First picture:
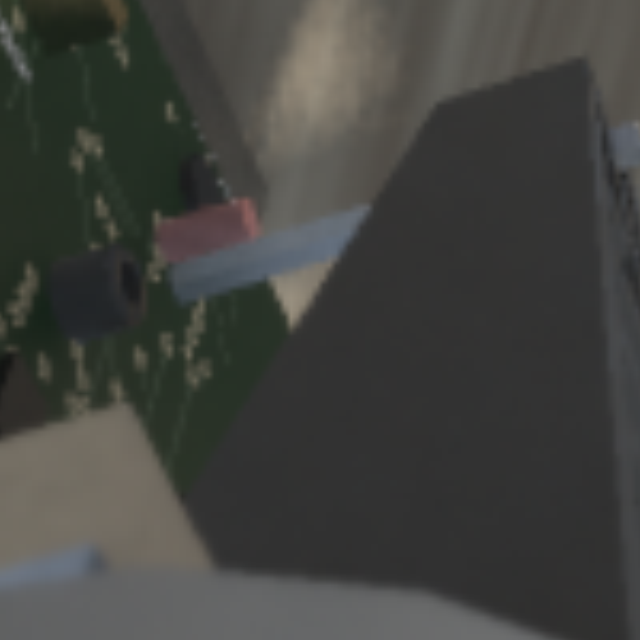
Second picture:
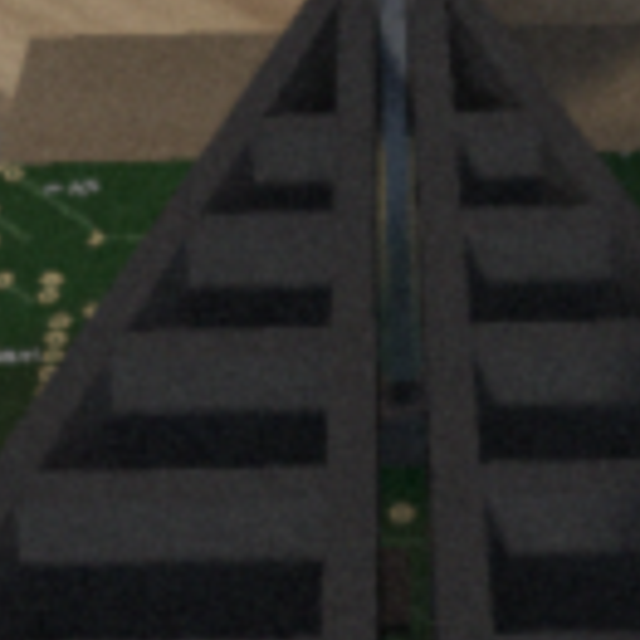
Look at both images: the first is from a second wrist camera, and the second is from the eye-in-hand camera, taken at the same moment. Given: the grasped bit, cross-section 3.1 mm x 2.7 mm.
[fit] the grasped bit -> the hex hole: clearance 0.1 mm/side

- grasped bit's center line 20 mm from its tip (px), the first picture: (457, 198)
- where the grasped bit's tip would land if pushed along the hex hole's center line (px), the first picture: (126, 299)
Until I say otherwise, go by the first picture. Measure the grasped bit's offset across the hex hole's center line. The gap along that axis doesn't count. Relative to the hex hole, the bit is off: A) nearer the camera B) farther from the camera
A
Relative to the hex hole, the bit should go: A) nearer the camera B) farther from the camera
B
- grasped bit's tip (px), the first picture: (176, 285)
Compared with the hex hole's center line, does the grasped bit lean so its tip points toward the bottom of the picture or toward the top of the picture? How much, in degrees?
down, 1°
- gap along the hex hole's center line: 3.6 mm
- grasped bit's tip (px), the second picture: (401, 370)
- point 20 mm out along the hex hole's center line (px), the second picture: (395, 171)
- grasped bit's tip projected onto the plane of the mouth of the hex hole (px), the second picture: (402, 409)
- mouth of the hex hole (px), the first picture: (131, 283)
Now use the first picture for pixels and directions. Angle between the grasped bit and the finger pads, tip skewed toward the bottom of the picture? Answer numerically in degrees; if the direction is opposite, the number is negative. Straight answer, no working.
0
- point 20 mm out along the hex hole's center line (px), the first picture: (406, 203)
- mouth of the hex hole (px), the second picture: (402, 391)
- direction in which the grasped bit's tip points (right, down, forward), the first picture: [-0.94, 0.31, 0.13]
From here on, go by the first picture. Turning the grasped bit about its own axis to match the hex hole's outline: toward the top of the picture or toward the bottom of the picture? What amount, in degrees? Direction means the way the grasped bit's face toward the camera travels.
Can't tell exactly from this view: somewhere between 6° up and 30° down. A closer look or another angle would help.
